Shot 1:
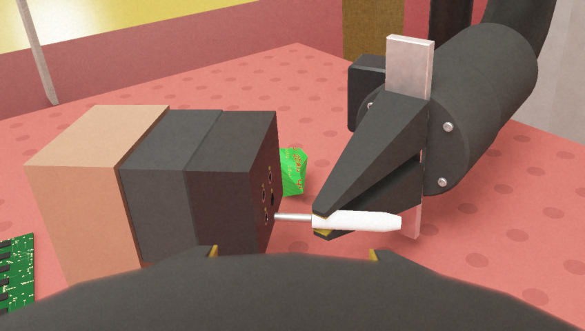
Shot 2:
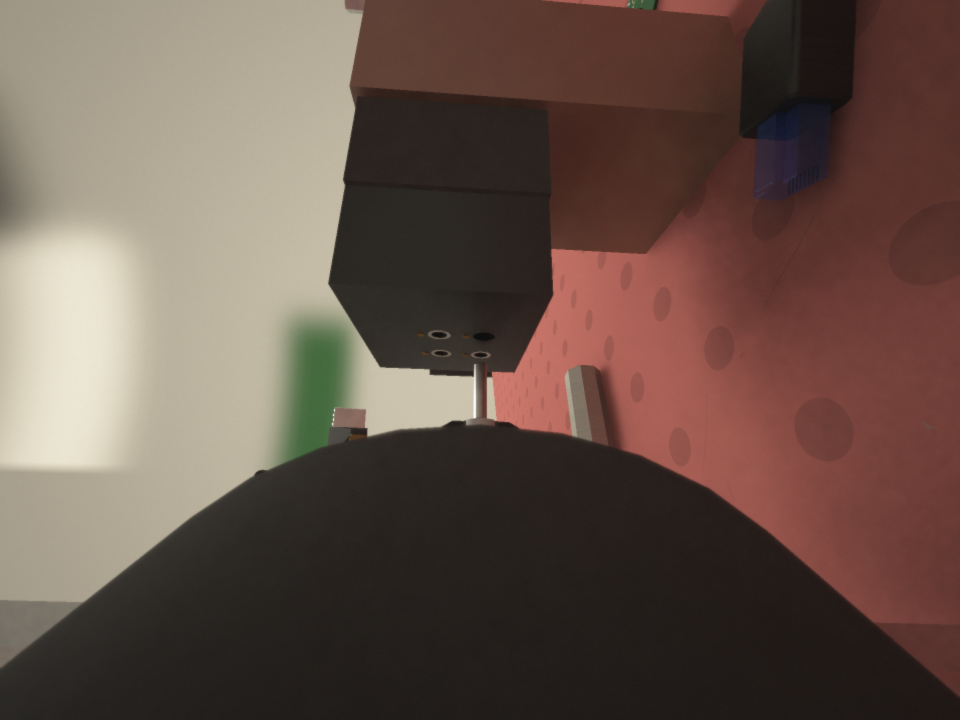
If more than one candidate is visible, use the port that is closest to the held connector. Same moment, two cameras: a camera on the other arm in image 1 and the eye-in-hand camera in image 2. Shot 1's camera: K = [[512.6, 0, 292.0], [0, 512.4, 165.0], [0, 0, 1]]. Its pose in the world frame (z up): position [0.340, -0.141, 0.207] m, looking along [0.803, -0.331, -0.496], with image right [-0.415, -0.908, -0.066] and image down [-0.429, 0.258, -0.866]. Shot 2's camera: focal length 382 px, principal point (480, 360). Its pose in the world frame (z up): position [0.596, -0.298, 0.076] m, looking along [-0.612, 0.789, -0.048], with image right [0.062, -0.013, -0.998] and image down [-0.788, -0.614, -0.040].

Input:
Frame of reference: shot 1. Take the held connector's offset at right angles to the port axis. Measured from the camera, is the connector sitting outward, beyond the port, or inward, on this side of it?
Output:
Outward
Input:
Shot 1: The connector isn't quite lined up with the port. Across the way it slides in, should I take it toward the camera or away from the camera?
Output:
toward
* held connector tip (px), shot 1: (273, 216)
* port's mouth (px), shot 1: (266, 218)
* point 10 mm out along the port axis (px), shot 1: (287, 219)
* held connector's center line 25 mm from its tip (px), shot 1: (328, 219)
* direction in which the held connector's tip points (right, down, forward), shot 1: [-0.99, -0.03, 0.16]
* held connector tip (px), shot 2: (480, 363)
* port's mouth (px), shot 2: (480, 354)
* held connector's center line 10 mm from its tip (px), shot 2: (480, 394)
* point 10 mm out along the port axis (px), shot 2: (480, 385)
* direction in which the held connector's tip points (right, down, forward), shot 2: [0.01, -0.95, 0.32]
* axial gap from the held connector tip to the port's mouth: 3.3 mm
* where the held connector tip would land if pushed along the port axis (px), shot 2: (480, 353)
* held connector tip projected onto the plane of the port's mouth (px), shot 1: (266, 216)
